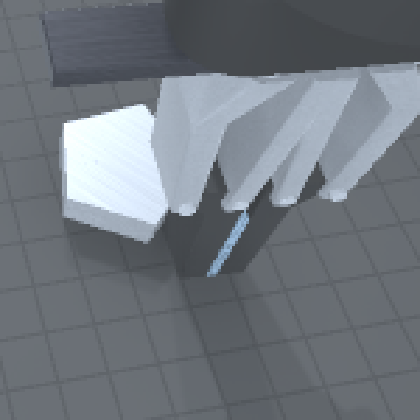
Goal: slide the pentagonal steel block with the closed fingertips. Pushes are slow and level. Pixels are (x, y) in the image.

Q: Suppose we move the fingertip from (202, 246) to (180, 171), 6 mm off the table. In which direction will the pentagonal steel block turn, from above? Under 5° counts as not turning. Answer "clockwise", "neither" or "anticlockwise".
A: anticlockwise
